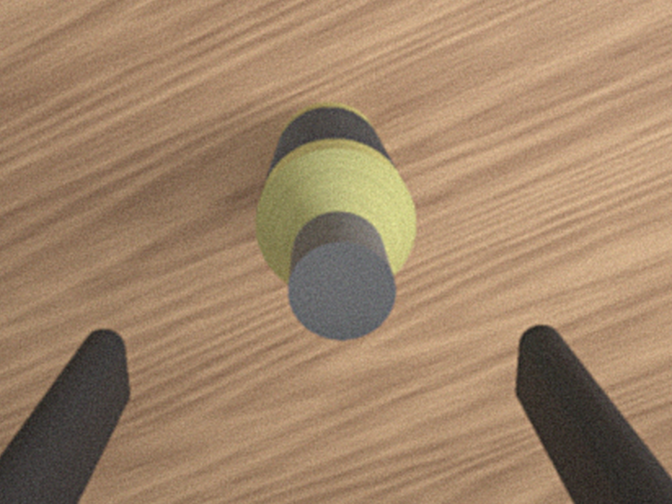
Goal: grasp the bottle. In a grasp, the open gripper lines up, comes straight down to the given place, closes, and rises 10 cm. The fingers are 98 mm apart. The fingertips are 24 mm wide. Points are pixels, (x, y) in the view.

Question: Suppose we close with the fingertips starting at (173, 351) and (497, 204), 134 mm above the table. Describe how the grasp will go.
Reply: It's held firmly, and lifts cleanly.
